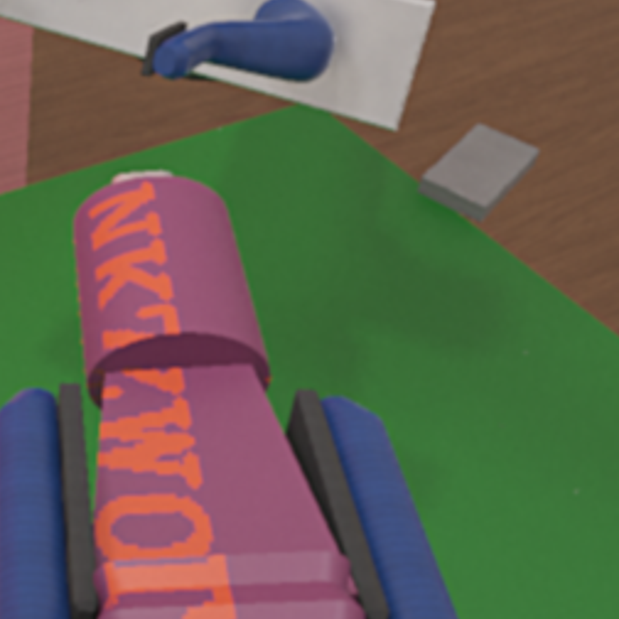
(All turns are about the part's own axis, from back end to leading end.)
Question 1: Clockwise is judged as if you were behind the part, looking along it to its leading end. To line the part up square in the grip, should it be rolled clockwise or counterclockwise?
Clockwise

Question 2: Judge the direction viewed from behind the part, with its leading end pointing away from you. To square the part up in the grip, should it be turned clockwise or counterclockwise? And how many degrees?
7.9° clockwise

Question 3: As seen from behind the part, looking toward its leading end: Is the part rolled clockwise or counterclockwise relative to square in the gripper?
Counterclockwise
